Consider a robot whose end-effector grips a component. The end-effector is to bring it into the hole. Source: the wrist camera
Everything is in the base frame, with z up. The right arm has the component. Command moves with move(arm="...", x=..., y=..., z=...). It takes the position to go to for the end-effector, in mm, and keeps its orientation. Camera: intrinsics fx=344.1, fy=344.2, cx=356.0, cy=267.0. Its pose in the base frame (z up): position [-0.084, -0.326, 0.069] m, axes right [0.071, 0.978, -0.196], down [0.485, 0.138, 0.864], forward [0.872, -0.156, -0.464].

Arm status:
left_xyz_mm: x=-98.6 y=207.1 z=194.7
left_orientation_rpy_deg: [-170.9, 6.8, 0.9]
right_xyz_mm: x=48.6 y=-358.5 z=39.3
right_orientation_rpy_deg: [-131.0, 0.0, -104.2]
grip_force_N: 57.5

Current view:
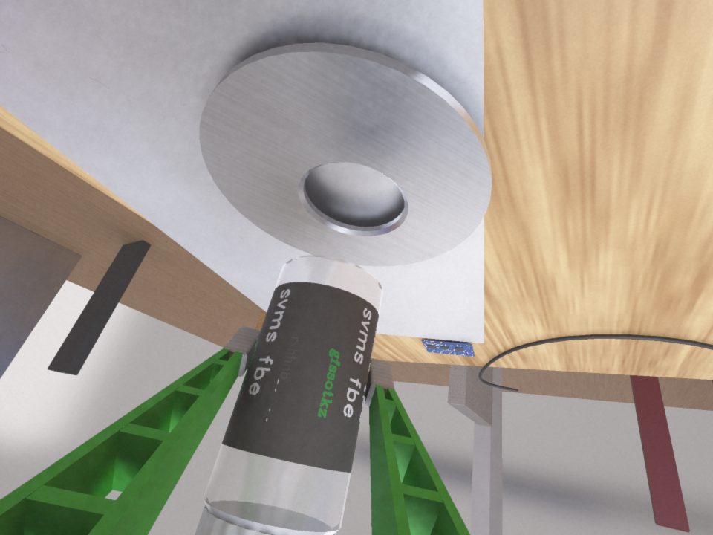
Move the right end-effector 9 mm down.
move(arm="right", x=48.6, y=-358.5, z=30.3)
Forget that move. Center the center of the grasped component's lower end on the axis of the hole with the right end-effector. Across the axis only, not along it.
move(arm="right", x=51.3, y=-359.3, z=39.3)
